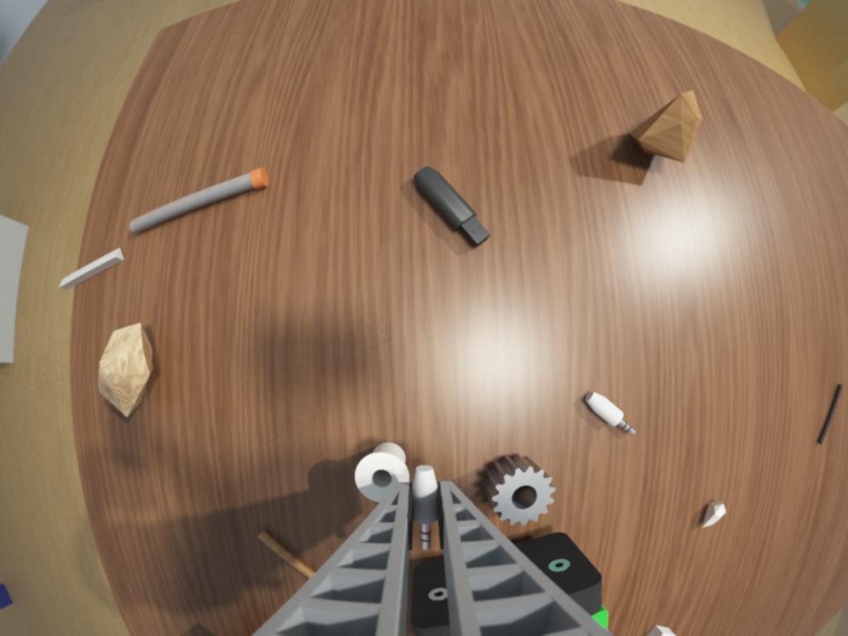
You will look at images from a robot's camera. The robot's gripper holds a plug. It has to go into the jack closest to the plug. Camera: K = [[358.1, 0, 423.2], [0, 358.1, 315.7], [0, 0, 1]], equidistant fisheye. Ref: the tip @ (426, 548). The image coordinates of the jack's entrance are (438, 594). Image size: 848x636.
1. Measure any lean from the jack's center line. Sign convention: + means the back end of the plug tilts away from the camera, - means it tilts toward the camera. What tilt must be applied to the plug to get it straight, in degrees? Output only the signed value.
+7

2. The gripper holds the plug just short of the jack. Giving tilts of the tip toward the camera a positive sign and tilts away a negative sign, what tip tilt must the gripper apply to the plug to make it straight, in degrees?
+7°

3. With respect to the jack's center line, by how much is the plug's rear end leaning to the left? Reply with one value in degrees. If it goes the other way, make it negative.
-9

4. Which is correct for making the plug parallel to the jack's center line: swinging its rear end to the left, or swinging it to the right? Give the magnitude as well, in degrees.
Left, 9°

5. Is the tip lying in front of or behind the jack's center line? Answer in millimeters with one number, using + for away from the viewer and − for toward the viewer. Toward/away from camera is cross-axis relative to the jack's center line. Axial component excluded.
-3
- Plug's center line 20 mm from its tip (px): (425, 504)
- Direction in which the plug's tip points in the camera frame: [0.02, 1.00, -0.01]
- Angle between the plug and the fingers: 90°
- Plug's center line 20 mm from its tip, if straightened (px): (415, 502)
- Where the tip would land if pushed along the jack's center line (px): (438, 598)
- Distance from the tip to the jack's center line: 3 mm
